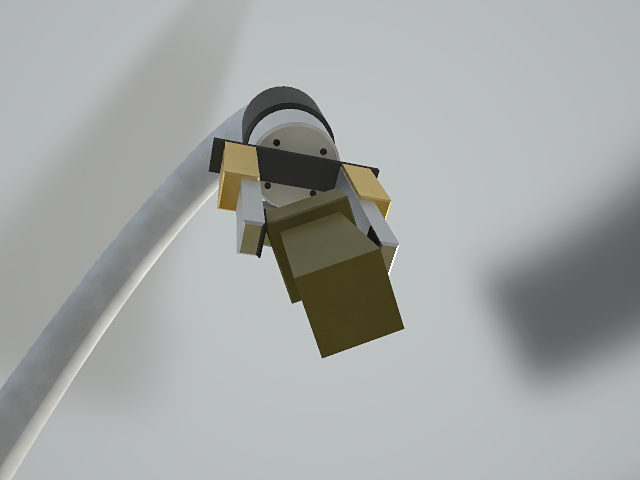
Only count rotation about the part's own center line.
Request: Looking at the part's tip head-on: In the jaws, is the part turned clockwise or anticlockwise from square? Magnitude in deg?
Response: anticlockwise, 29°
